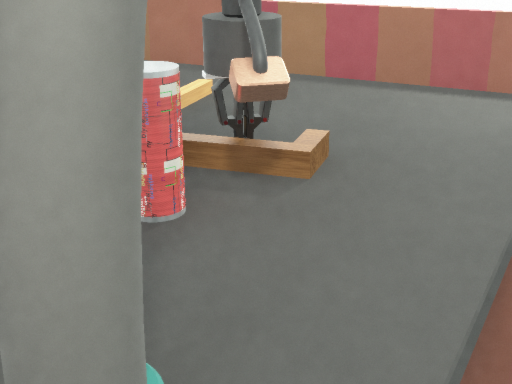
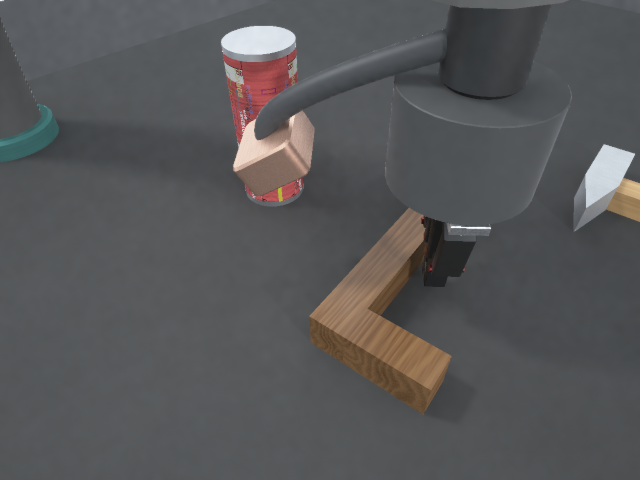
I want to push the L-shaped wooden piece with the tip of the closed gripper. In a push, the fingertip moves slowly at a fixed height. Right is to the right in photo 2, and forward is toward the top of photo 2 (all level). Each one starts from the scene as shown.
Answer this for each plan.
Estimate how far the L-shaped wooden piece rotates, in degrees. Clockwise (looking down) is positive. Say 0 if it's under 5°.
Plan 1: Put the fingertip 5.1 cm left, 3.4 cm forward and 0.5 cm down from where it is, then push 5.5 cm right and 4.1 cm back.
29
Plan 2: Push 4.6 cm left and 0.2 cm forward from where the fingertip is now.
-23
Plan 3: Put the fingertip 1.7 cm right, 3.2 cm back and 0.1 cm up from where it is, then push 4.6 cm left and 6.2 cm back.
18
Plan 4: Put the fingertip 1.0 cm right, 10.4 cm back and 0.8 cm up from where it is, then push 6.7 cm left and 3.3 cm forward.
22
